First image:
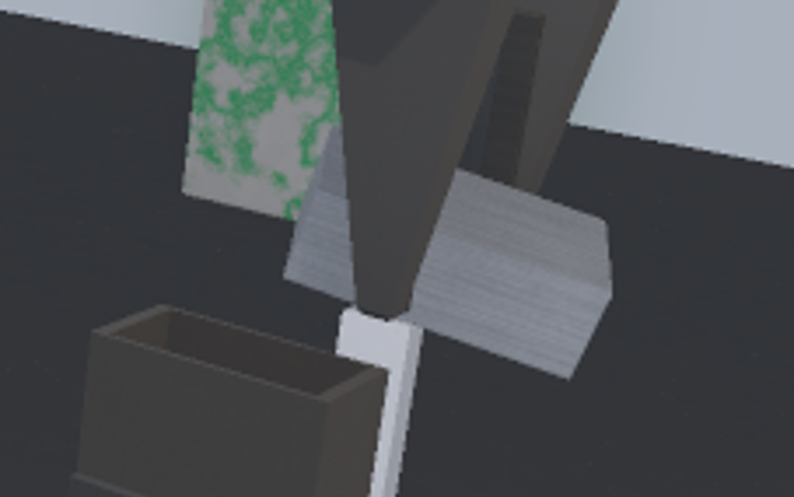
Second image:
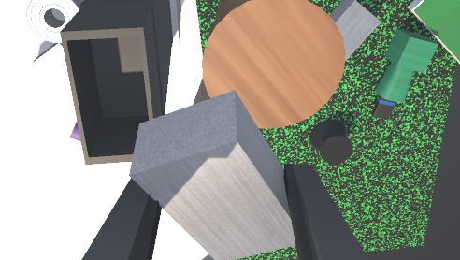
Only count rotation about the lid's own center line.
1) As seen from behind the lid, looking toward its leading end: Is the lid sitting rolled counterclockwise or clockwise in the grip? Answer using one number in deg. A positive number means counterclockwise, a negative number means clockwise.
+25
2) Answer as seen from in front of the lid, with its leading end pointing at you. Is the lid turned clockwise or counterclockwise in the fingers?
Clockwise
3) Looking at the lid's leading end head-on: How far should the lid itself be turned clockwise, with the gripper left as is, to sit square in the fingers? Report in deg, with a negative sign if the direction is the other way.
-25
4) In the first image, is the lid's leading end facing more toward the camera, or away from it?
Away
